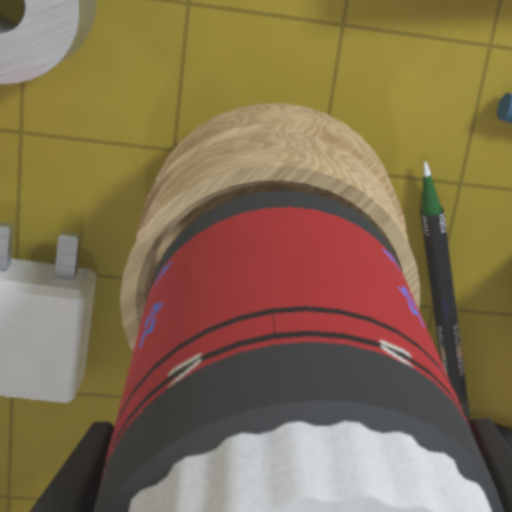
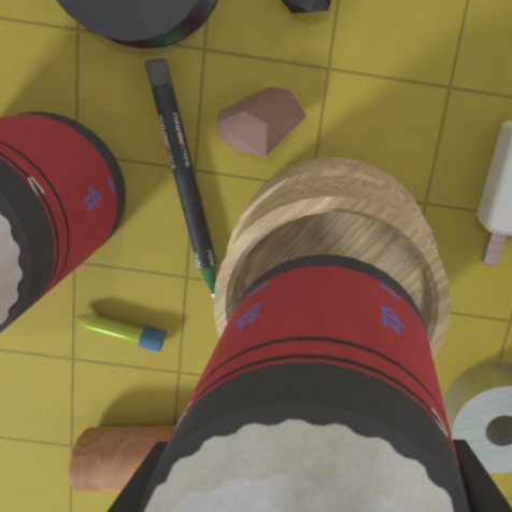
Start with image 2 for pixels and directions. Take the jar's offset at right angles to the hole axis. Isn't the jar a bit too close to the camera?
No
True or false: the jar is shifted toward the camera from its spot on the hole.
False
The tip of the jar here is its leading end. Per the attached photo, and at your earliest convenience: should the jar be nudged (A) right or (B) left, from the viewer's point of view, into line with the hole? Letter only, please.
A
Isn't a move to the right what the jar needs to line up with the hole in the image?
Yes
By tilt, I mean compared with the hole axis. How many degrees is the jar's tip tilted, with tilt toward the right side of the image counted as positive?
3°
